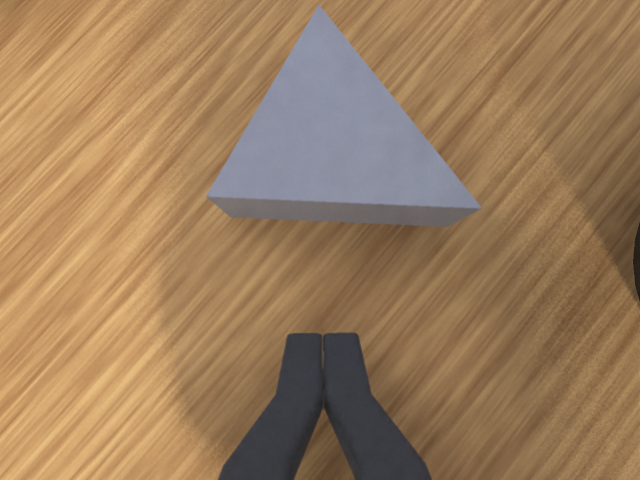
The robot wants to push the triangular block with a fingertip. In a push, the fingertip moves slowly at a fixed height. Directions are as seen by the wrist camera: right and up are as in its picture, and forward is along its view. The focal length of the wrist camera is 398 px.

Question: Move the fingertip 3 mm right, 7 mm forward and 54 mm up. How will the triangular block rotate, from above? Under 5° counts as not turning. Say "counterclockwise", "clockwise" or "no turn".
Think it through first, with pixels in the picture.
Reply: The push goes from [322, 344] to [333, 155].
In the picture, it goes mostly up.
The center of mass is at [333, 152]. Projected to the push's height, it's at [332, 158].
The push's line passes through the center of mass.
Pushing up, through the center of mass, slides it with almost no turn.
Answer: no turn

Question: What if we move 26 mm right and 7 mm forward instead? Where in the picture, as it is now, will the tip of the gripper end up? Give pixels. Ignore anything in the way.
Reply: [409, 338]

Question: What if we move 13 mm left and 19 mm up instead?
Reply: [276, 274]
